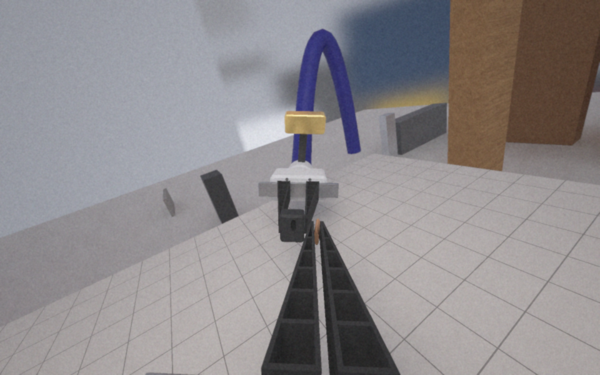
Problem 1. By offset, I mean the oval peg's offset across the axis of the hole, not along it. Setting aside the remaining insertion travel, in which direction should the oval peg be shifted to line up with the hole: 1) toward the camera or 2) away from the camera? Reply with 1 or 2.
2
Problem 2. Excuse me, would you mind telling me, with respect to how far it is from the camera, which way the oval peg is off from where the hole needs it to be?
Too near the camera
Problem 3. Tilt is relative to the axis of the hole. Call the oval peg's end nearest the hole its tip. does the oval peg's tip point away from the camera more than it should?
yes
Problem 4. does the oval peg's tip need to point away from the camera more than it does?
no
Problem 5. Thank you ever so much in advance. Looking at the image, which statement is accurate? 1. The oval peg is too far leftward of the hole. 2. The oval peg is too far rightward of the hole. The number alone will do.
2
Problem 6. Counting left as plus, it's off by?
-23 mm
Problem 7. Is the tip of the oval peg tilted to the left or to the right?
The tip is tilted to the right.
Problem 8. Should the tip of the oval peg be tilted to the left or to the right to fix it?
The tip should be tilted to the left.
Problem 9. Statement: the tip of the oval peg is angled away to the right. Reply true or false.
true
